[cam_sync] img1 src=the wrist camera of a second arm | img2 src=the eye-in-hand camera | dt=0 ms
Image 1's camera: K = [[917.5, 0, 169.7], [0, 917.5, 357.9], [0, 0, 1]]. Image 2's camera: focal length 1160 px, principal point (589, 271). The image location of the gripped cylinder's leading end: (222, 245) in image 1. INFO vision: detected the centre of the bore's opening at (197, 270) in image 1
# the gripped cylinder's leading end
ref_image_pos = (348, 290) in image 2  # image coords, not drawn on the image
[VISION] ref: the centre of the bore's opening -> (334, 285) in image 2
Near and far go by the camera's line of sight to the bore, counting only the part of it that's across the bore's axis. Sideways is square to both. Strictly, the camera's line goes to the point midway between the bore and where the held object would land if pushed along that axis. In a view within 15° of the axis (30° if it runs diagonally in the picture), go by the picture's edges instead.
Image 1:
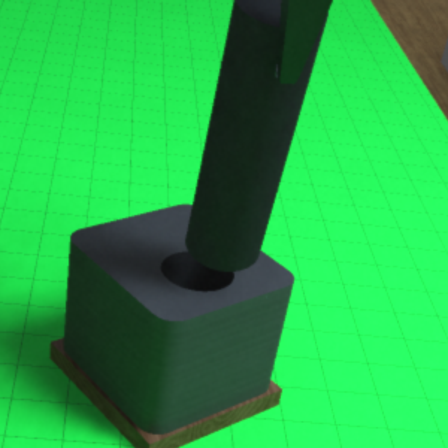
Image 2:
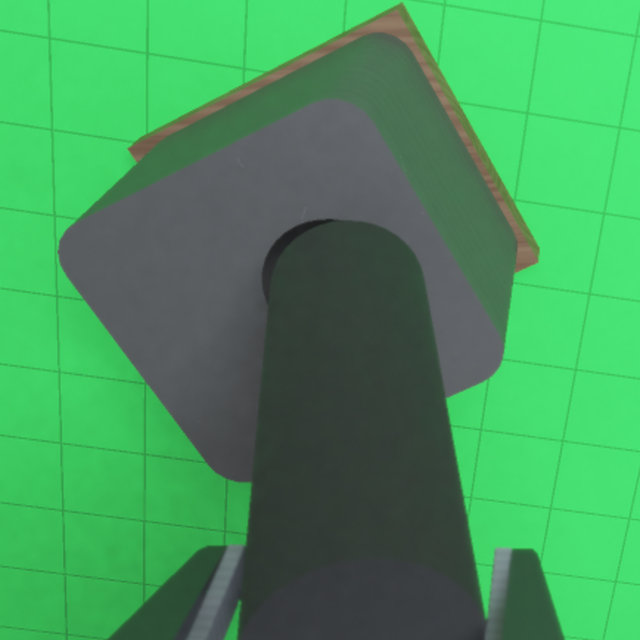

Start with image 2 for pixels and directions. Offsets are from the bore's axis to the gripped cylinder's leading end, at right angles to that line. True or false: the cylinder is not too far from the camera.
True
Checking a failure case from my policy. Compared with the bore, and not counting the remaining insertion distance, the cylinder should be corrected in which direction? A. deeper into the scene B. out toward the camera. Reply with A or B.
A
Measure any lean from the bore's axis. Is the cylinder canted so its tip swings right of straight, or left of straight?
Left
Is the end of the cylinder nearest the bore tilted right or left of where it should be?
left
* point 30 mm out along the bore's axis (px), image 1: (210, 192)
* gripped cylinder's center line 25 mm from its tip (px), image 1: (237, 185)
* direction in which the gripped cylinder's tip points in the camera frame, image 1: [-0.14, 0.65, 0.74]
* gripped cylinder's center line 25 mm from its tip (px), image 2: (351, 364)
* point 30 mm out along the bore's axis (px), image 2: (296, 368)
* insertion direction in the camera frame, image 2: [0.00, -0.41, 0.91]
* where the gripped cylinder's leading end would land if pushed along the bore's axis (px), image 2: (362, 257)
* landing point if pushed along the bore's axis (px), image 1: (216, 279)
